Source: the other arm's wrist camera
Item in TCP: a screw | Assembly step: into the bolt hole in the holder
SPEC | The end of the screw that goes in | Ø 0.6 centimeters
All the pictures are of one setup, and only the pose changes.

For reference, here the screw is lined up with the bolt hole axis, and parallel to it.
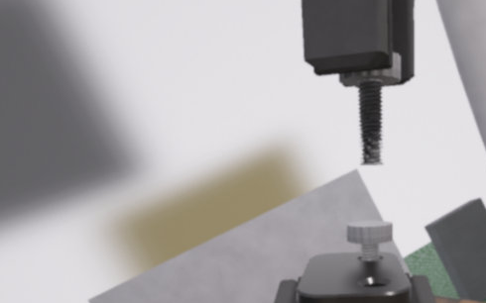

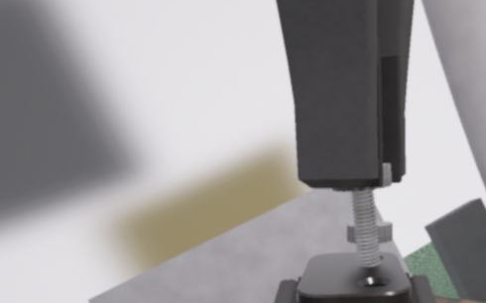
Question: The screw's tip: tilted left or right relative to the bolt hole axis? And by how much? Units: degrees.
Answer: right, 3.4 degrees
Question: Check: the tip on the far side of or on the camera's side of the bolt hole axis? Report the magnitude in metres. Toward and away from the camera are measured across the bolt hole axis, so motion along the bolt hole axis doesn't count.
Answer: 0.000 m
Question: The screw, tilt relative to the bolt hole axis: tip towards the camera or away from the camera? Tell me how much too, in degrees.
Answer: away, 2.5 degrees
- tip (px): (369, 264)
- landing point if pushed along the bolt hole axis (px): (369, 281)

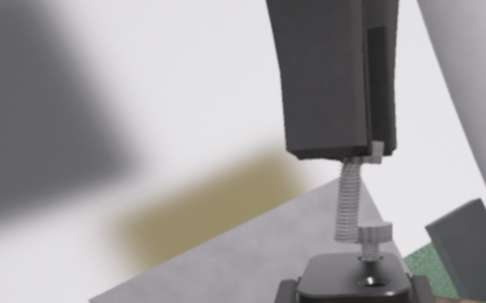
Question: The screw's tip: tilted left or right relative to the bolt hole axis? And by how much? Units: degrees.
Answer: left, 6.8 degrees
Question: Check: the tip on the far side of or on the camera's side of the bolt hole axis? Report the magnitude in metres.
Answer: 0.000 m
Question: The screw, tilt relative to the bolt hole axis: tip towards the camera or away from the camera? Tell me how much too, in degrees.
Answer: away, 2.0 degrees
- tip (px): (345, 240)
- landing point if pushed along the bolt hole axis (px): (346, 282)

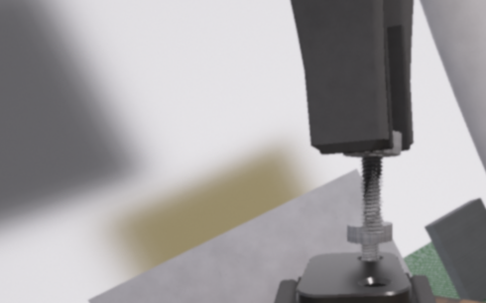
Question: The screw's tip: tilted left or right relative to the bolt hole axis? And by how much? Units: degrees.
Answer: left, 1.2 degrees
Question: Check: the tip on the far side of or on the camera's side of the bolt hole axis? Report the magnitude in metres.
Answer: far side, 0.002 m
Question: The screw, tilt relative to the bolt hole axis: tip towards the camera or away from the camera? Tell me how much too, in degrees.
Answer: towards, 4.8 degrees
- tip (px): (372, 233)
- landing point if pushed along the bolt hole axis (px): (373, 280)
